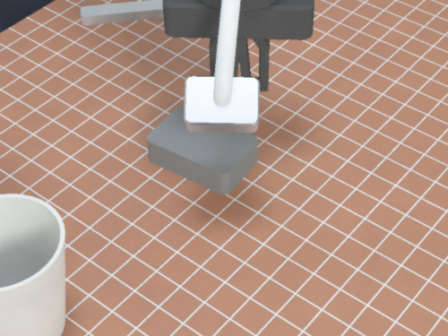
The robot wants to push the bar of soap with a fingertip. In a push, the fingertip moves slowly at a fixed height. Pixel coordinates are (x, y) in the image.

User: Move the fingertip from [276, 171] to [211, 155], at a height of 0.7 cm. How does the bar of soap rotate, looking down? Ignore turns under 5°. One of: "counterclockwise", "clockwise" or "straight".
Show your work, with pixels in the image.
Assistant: In the image, it goes mostly left.
The center of mass is at [202, 149].
The push's line passes through the center of mass.
Pushing left, through the center of mass, slides it with almost no turn.
Answer: straight
